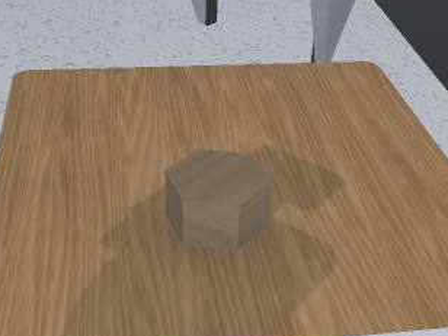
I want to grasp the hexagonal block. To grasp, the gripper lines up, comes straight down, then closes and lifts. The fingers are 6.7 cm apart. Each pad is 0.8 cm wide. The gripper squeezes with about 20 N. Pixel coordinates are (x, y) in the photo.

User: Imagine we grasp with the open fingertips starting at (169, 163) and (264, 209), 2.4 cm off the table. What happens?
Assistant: It's held firmly, and lifts cleanly.
